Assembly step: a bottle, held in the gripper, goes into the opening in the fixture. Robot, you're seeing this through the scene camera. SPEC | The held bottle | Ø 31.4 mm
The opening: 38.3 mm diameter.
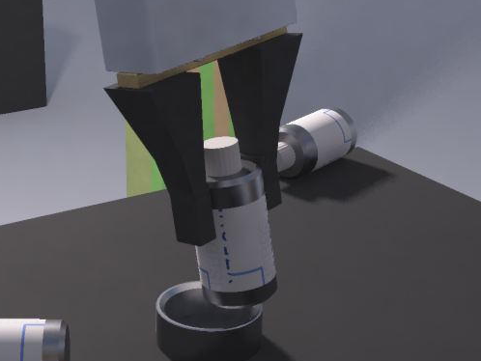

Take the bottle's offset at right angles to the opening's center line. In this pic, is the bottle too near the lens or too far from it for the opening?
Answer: Too near

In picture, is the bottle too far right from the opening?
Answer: Yes

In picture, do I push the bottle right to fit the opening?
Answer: No

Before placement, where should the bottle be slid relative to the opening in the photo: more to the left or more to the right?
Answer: It should be slid more to the left.

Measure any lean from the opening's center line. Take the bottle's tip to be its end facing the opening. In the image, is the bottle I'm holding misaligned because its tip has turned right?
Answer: Yes

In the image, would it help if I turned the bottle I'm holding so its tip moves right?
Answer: No

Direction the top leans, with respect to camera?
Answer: Away from the camera.

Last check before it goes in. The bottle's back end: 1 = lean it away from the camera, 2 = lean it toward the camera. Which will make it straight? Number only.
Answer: 2

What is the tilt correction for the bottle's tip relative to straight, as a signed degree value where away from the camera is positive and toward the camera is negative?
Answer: +3°
